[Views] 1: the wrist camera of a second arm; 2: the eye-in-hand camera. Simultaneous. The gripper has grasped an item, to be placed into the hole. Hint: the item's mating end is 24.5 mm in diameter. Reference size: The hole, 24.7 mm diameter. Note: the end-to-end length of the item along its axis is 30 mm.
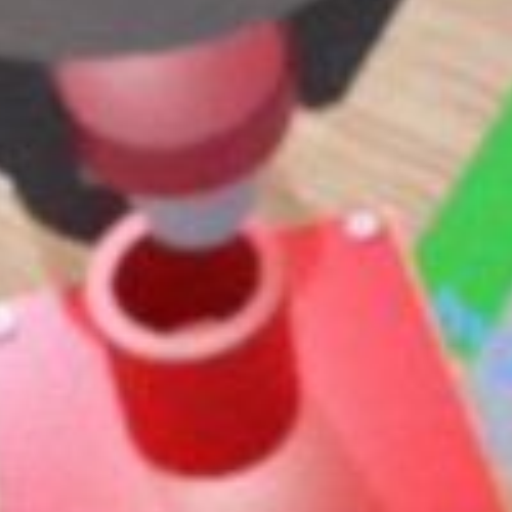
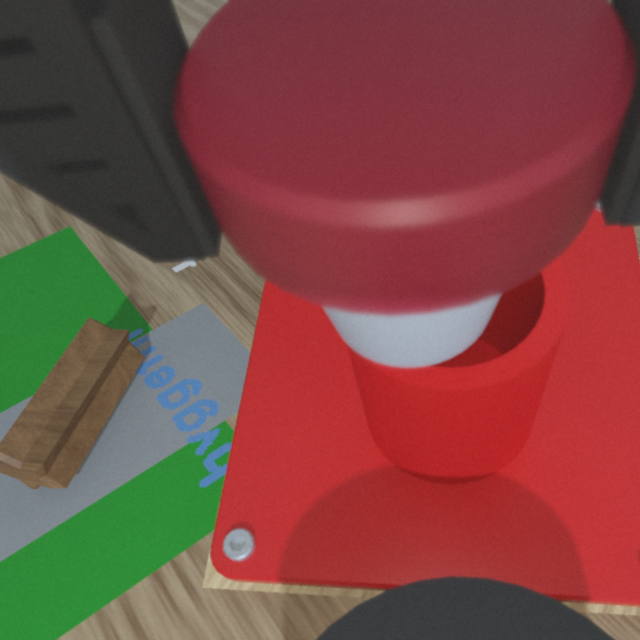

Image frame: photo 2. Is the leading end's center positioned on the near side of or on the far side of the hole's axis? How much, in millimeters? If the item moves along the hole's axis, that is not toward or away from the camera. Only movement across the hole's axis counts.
Near side, 7.4 mm

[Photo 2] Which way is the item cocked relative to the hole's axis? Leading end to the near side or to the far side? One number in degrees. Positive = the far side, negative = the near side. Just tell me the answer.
-1

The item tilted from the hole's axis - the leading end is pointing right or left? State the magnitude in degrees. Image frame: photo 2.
Left, 1 degree
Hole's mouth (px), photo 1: x=186, y=274
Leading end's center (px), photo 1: x=199, y=198
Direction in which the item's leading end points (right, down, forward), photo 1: [0.06, 0.73, 0.68]
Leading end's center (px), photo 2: x=410, y=298
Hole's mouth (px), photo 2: x=451, y=289
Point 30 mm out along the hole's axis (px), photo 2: x=456, y=82
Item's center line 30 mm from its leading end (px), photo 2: x=395, y=46
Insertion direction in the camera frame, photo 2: [0.10, 0.47, 0.87]
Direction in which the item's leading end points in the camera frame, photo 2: [0.09, 0.48, 0.87]
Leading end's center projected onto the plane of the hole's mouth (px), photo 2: x=413, y=336
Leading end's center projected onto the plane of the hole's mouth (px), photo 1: x=206, y=231

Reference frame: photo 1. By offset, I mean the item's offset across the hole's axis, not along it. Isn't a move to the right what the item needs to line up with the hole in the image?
No
